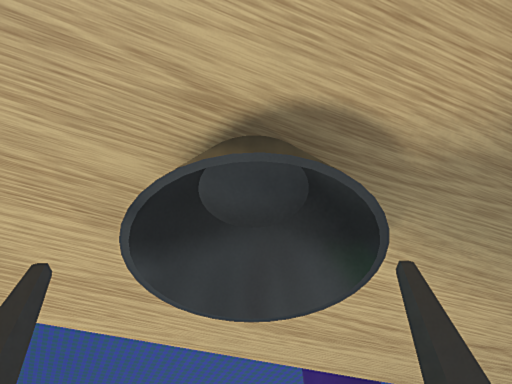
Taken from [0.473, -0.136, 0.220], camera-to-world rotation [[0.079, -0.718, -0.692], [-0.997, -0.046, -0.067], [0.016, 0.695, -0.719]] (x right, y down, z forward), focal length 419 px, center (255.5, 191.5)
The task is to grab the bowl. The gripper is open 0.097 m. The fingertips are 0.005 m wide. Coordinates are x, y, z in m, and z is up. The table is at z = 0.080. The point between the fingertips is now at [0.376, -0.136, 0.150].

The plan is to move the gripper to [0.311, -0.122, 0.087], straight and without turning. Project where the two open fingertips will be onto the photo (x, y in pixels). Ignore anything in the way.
[99, 238] and [295, 237]

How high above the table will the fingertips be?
0.007 m

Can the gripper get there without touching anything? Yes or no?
No

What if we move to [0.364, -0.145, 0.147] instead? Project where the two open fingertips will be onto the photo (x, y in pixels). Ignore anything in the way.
[94, 283] and [410, 281]

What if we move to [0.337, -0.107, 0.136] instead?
[11, 295] and [278, 293]

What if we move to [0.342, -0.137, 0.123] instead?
[102, 260] and [354, 259]

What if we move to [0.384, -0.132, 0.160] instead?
[13, 281] and [403, 278]
